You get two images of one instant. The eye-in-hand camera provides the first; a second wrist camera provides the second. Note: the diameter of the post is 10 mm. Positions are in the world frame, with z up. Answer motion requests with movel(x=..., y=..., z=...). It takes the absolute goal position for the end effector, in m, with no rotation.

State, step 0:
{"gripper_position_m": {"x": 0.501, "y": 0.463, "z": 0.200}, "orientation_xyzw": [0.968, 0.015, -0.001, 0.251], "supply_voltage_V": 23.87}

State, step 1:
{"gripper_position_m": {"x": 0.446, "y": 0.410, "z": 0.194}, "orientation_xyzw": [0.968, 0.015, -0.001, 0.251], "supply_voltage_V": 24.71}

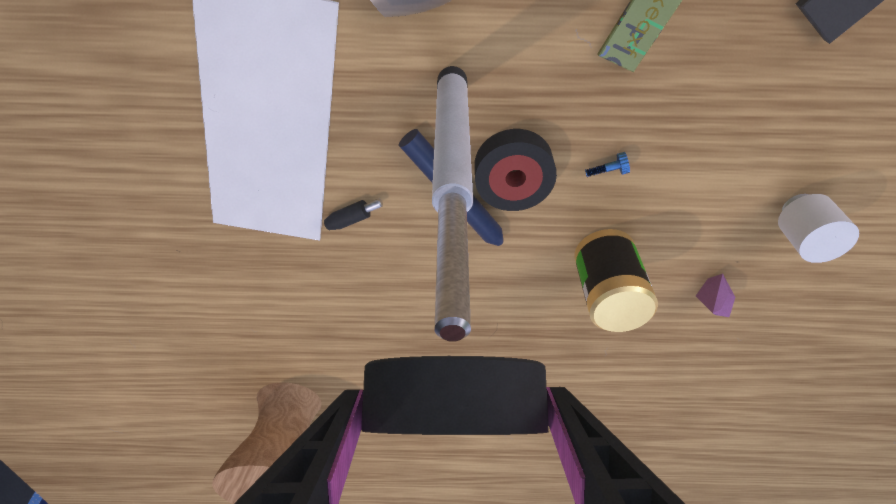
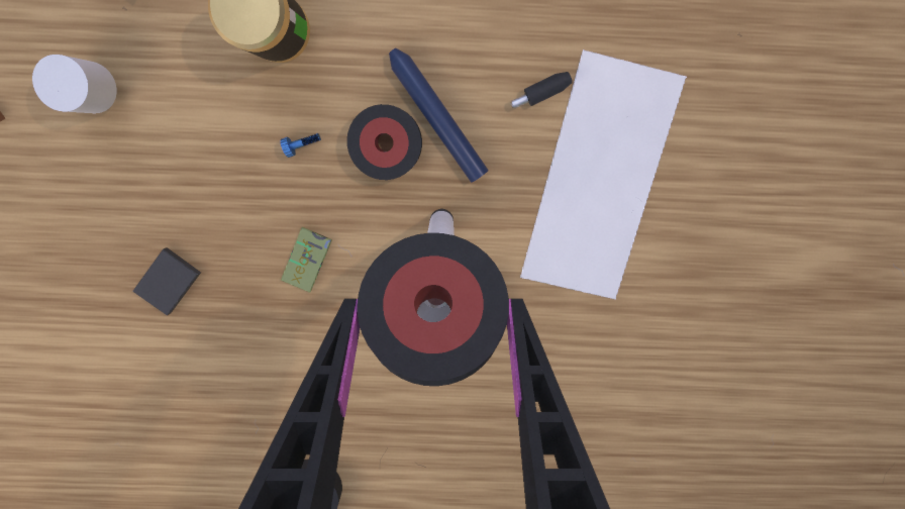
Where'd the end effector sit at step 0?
{"x": 0.501, "y": 0.463, "z": 0.200}

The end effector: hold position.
movel(x=0.446, y=0.410, z=0.194)
